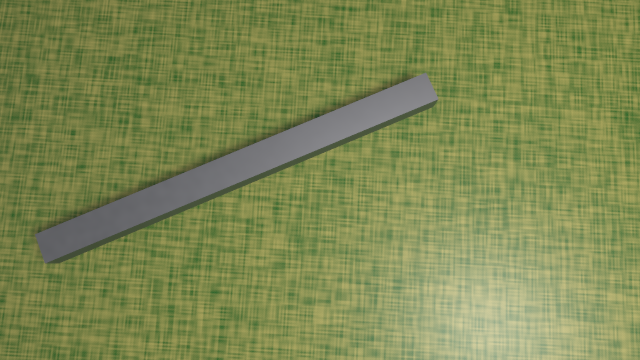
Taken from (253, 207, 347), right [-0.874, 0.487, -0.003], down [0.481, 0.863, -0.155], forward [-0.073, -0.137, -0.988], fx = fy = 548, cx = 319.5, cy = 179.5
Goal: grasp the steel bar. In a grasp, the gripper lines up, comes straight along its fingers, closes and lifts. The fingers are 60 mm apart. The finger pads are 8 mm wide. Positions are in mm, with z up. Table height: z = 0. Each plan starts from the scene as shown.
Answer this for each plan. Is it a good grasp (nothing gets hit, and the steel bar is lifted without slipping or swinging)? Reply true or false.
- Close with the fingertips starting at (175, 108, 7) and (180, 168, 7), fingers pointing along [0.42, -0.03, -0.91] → false
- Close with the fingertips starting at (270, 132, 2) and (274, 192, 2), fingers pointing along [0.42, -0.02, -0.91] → false
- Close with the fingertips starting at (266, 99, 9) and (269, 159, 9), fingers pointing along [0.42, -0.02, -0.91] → true
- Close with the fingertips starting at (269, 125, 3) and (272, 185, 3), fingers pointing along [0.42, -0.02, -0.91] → false
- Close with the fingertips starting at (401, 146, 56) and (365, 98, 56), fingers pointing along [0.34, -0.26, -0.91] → false
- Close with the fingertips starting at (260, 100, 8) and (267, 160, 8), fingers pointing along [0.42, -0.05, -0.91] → true
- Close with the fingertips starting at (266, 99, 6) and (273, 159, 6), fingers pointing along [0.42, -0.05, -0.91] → true
